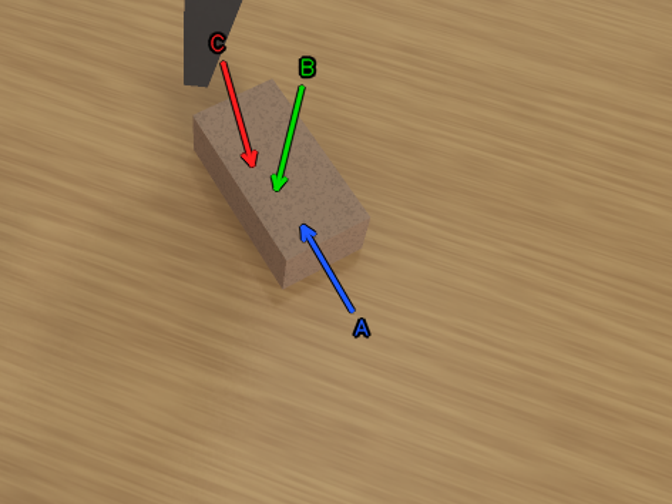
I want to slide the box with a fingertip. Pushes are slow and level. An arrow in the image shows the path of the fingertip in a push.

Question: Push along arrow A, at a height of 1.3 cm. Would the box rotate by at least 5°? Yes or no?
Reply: No
